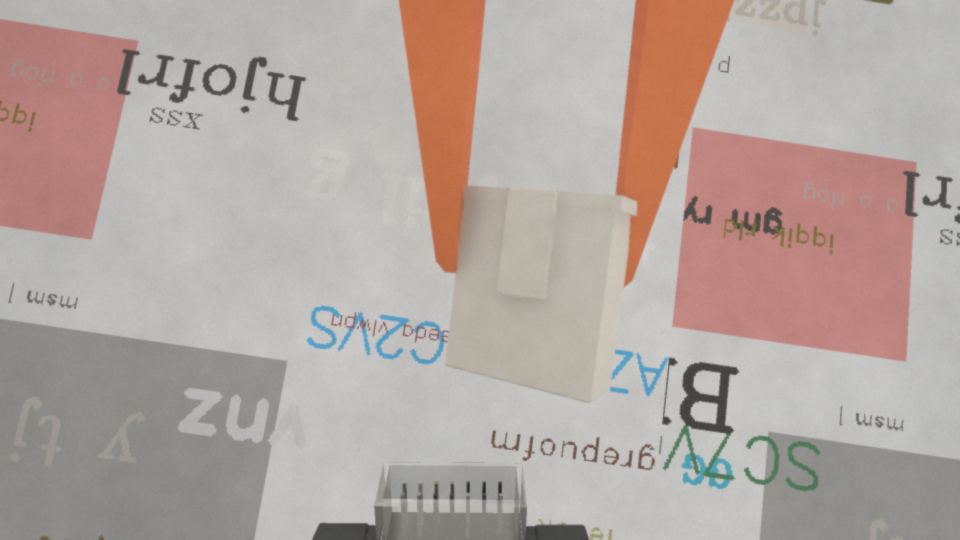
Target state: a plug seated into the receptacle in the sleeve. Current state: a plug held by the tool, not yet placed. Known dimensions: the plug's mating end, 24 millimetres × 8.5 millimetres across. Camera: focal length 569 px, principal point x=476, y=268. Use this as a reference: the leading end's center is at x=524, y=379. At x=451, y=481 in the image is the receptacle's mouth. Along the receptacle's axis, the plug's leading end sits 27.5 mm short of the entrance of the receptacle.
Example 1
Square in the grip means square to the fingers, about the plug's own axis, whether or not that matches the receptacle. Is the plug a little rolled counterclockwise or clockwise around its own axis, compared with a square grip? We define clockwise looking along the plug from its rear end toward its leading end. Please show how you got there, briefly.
Across its leading end, its midline runs from x=459, y=362 to x=600, y=398
Square in the fingers, that would run from x=447, y=368 to x=603, y=390
So it's rolled about 25° clockwise
=> Clockwise

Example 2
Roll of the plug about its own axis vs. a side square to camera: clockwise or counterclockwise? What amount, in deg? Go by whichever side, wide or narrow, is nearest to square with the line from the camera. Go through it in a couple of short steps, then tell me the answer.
Across its leading end, its midline runs from x=459, y=362 to x=600, y=398
Square to the camera, that would run from x=447, y=368 to x=604, y=390
So it's rolled about 24° clockwise
=> Clockwise, 24°

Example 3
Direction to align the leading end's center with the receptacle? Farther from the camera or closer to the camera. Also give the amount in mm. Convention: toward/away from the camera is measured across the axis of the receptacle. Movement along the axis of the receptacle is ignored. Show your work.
Leading end at x=524, y=379, receptacle at x=451, y=481
Gap along the axis ≈ 27.5 mm
Pushed straight in, it lands at x=518, y=518
Its miss has a component of 34.3 px closer to the camera
Scale that way ≈ 4.17 px/mm
Offset = 34.3 / 4.17 = 8.2 mm
=> Farther, 8.2 mm

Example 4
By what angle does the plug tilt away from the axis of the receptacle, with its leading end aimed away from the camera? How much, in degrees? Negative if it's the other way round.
-18

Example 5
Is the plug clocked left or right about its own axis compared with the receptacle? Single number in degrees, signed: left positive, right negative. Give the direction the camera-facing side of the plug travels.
32

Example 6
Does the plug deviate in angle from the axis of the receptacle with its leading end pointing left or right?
Left

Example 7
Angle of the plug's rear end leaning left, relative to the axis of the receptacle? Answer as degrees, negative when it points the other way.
-6

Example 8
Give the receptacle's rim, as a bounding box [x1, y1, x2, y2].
[382, 465, 519, 500]

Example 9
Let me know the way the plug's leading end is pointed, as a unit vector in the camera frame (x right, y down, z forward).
[-0.12, 0.99, 0.06]

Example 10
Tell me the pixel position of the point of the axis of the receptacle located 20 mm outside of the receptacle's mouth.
x=451, y=389

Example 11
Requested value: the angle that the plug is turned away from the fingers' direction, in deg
5°

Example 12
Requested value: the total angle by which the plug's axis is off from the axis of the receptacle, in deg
19°
